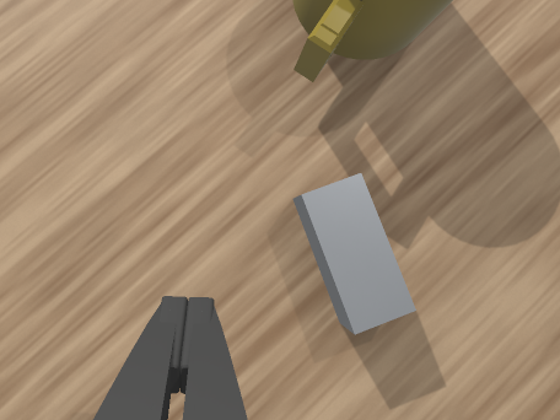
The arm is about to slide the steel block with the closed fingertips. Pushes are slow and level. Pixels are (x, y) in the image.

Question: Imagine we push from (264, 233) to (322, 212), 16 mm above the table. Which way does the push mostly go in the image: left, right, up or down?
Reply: right

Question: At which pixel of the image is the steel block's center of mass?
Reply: (350, 250)

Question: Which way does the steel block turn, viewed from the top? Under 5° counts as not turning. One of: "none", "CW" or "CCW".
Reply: CW
